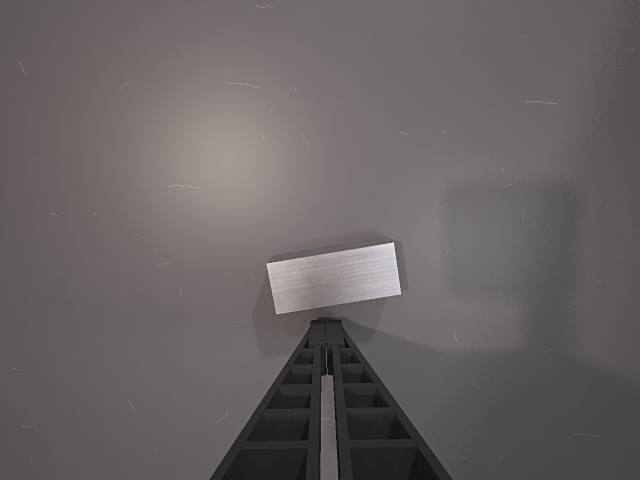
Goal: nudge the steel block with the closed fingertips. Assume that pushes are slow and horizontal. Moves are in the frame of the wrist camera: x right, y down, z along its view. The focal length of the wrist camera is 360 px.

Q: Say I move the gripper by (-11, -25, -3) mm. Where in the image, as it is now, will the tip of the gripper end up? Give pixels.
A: (301, 282)

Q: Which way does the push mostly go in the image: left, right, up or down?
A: up

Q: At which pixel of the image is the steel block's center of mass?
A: (333, 273)

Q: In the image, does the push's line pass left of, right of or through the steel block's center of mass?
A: Left of it

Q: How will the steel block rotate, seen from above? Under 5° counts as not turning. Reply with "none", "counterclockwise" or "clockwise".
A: clockwise
